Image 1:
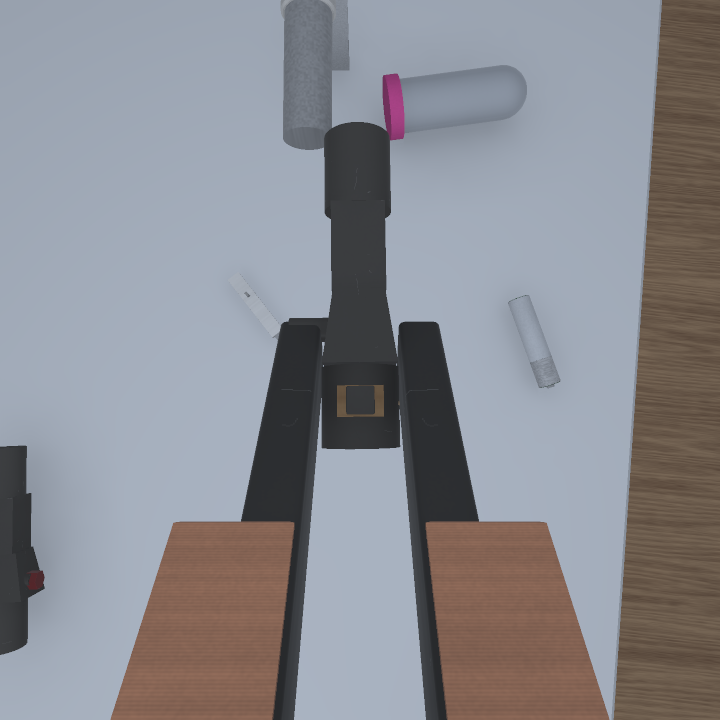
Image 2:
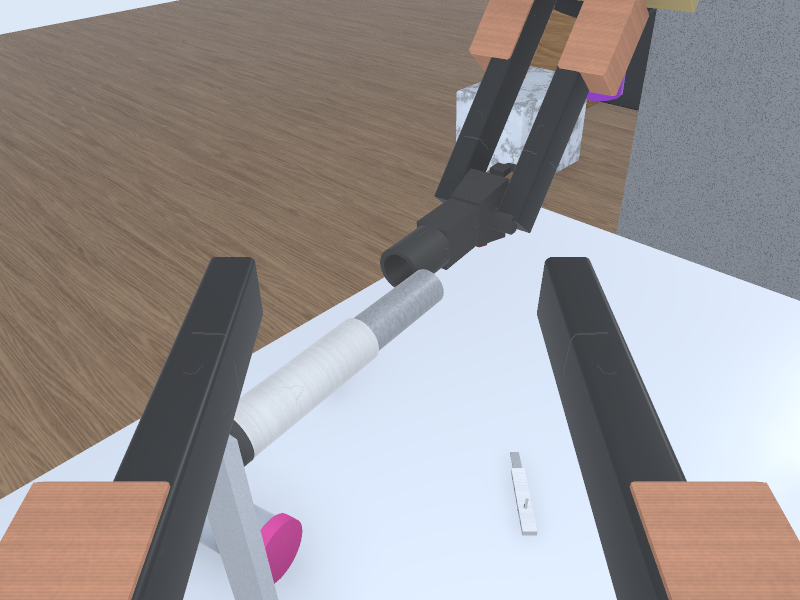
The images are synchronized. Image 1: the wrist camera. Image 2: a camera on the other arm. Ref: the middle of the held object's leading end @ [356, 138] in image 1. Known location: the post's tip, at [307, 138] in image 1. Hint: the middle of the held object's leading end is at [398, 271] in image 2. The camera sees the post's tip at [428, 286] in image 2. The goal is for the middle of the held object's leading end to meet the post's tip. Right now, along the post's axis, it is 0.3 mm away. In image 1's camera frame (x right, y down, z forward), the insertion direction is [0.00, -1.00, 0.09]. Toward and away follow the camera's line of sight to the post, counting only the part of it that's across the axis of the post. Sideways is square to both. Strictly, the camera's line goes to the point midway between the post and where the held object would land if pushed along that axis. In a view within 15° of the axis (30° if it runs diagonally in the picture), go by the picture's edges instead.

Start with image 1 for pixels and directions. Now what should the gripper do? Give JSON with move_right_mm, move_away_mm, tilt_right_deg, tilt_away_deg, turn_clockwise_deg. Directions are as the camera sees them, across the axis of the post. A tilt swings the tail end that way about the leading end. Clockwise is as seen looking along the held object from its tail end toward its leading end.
{"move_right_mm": -14.0, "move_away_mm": 1.8, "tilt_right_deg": -1, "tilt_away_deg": 1, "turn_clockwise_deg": 0}
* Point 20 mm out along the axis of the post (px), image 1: [306, 207]
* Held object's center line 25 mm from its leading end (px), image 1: [358, 224]
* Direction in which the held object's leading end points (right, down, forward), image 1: [-0.01, -0.99, 0.11]
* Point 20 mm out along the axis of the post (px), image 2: [458, 262]
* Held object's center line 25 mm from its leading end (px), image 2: [436, 242]
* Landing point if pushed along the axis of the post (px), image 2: [398, 271]
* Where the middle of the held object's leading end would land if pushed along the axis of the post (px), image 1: [356, 137]
